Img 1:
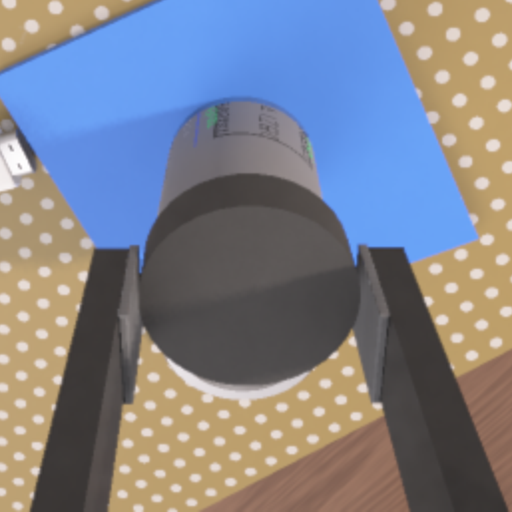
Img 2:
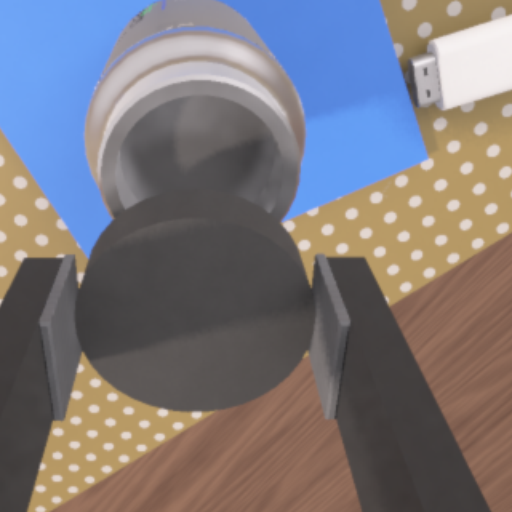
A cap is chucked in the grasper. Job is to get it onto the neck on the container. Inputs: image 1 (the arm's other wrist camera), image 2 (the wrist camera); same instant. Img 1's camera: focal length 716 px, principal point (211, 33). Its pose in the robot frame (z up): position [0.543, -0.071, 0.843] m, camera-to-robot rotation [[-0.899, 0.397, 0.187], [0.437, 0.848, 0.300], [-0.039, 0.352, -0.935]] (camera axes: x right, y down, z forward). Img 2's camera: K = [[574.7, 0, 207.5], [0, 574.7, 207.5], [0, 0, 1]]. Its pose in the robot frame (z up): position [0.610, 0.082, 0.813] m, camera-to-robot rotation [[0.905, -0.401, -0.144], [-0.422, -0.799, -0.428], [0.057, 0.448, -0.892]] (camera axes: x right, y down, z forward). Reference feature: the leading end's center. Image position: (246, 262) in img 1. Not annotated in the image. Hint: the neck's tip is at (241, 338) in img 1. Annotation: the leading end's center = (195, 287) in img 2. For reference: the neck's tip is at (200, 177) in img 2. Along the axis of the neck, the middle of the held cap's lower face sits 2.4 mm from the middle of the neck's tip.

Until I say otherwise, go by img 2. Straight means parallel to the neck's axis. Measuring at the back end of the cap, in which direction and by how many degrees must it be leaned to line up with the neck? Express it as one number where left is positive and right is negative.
-2°
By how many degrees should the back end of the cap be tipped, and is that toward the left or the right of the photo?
2°, toward the right.
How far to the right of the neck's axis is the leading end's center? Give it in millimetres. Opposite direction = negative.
-2.7
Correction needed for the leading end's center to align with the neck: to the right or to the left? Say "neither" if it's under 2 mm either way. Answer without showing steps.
Right
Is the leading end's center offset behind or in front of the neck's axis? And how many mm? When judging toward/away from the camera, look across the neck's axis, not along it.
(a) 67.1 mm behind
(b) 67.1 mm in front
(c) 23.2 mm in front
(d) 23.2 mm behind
d
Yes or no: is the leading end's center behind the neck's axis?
Yes
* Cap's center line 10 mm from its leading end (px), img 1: (248, 294)
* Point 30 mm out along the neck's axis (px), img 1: (241, 456)
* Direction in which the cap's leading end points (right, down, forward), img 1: [0.00, -0.35, 0.94]
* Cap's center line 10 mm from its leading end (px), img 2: (195, 317)
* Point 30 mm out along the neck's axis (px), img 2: (209, 261)
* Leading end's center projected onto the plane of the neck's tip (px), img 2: (195, 280)
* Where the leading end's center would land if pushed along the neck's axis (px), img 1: (246, 255)
